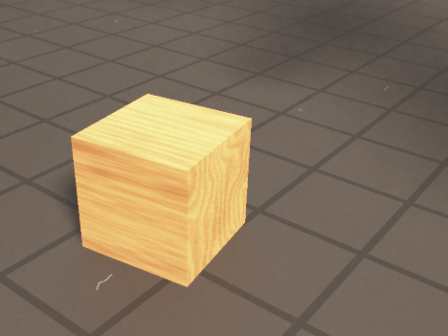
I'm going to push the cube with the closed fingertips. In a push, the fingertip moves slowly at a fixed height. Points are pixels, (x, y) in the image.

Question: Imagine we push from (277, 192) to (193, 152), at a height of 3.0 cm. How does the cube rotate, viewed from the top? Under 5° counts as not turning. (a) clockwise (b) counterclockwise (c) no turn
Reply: b
